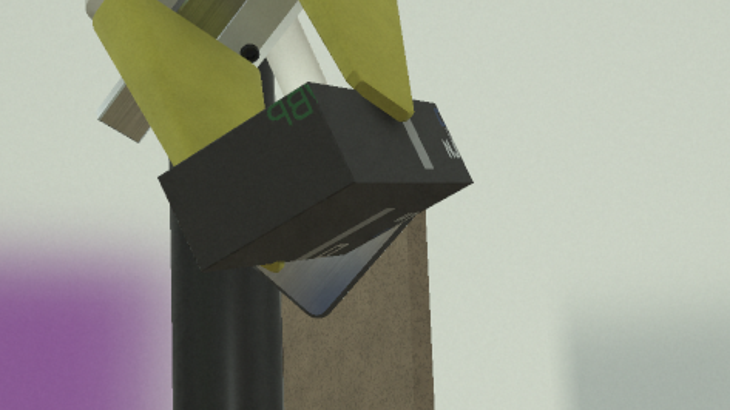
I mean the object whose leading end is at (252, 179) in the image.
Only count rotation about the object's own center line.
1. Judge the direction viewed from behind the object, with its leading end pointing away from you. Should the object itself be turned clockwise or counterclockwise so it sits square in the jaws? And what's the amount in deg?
clockwise, 19.3°

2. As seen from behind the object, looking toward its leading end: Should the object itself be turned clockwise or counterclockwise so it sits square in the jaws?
clockwise

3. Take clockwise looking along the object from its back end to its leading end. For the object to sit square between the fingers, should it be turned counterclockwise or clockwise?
clockwise

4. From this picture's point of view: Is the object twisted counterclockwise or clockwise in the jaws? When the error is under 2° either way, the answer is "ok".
clockwise
